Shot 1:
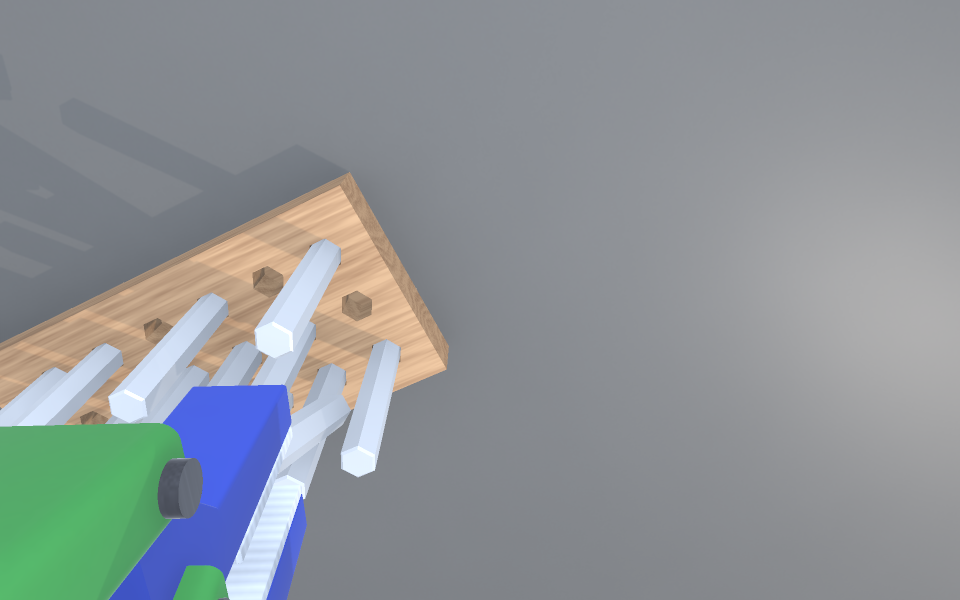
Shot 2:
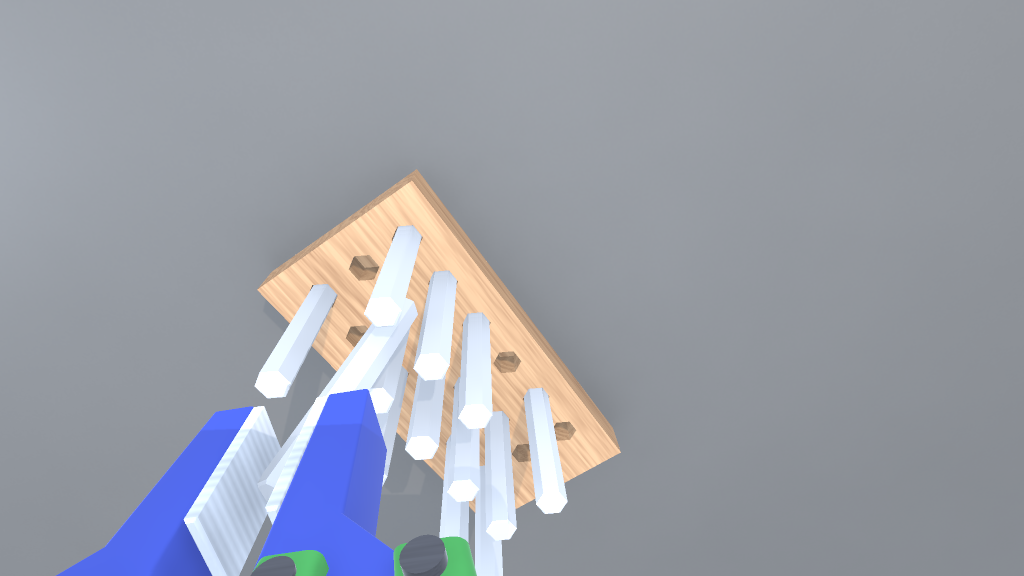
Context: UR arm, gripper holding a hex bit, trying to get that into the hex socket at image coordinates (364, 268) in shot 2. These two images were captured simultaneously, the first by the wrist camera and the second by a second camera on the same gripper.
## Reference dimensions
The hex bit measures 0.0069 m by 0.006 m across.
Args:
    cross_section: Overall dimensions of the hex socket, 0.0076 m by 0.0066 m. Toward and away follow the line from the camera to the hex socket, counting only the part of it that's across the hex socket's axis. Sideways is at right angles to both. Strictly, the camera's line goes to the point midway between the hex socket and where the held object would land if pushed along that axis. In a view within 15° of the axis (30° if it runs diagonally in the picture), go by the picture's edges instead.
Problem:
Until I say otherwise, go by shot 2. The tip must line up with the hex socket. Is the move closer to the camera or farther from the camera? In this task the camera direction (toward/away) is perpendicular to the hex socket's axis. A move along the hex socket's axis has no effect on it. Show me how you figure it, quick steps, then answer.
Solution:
Shot 2: tip at (404, 306), hex socket at (364, 268)
Shot 1: tip at (334, 409), hex socket at (356, 306)
Let g be the gap along the axis, d the offset away from shot 2's camera, and s the offset to the right in shot 2
s ≈ 11.4 mm
In shot 2 it looks 4.0 mm out along the axis: 0.43 g + 0.9 d - 0.08 s = 4.0
In shot 1 it looks 20.7 mm out along the axis: 0.46 g - 0.12 d + 0.88 s = 20.7
Solving: g = 21.9 mm, d = -5.0 mm
Answer: farther
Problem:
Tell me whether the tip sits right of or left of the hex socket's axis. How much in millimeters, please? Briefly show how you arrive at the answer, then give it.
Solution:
Tip at (404, 306), hex socket at (364, 268)
Gap along the axis ≈ 22.1 mm
Pushed straight in, it lands at (414, 266)
Its miss has a component of 46.9 px right
Scale that way ≈ 4.13 px/mm
Offset = 46.9 / 4.13 = 11.4 mm
Answer: right, 11.4 mm
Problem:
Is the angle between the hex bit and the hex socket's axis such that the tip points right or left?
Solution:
right
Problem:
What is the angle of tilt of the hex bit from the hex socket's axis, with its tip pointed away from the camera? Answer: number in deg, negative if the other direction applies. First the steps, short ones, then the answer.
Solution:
Tip at (404, 306)
20 mm back along its center line: (360, 370)
If it were straight, that would be at (391, 355)
The difference has a component of 27.6 px farther from the camera
At about 4.61 px/mm, that's 27.6 / 4.61 = 6.0 mm
Its rear end leans asin(6.0 / 20) = 17° that way, so its tip points closer to the camera
Answer: -17
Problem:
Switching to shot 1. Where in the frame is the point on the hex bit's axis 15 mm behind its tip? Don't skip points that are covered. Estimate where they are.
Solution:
(304, 429)
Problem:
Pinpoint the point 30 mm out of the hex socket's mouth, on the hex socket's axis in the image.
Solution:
(328, 376)
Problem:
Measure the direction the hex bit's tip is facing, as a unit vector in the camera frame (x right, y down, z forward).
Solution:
[0.13, -0.08, 0.99]
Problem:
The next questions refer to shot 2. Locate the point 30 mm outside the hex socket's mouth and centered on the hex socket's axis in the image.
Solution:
(337, 326)
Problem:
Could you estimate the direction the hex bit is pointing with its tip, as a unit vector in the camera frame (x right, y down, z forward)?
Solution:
[0.27, -0.57, 0.77]
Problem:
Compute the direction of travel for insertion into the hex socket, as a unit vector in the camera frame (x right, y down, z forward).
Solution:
[-0.05, -0.42, 0.91]
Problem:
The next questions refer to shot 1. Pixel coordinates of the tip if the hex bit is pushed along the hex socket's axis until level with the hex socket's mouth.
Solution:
(354, 354)
